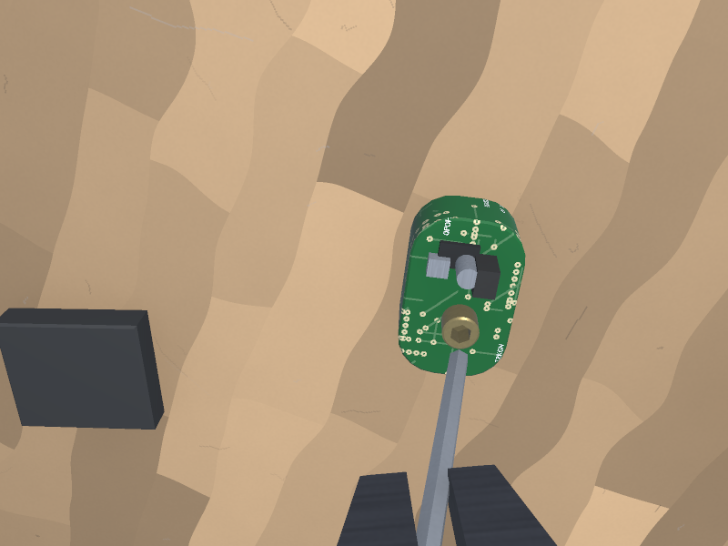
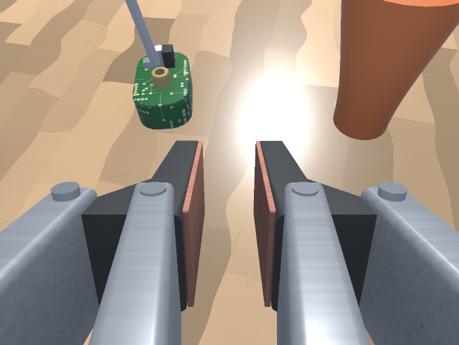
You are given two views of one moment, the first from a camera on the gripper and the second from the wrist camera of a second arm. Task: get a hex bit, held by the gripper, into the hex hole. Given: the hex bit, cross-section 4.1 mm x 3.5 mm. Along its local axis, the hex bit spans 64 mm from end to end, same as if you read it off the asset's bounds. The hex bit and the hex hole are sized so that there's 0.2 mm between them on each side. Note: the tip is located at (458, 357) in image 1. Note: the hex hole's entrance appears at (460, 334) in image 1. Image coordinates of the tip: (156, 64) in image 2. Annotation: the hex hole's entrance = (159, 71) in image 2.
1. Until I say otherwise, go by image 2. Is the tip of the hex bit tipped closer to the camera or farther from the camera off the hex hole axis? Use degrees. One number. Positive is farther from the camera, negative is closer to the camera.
-4
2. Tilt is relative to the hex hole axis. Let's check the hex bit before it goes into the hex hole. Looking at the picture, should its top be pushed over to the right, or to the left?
Right
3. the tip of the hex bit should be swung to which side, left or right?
left
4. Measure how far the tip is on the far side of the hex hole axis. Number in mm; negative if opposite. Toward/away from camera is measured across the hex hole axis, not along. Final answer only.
-2.3
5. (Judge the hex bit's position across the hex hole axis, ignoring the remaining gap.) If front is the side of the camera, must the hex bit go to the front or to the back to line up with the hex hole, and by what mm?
To the back, 2.3 mm.
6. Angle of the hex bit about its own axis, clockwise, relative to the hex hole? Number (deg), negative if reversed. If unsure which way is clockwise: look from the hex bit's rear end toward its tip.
-9
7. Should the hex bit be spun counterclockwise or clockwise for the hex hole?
Clockwise
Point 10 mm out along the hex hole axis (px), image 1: (463, 360)
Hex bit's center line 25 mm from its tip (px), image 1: (447, 426)
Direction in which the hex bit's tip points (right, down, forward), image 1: [0.20, -0.37, 0.91]
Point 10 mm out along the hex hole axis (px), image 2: (154, 51)
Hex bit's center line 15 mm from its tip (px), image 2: (142, 30)
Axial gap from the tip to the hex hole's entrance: 5.5 mm
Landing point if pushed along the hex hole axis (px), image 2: (158, 75)
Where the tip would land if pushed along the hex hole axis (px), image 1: (457, 343)
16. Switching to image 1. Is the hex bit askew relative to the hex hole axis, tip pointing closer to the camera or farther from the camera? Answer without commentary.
Farther
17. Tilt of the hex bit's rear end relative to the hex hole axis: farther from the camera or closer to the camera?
Closer
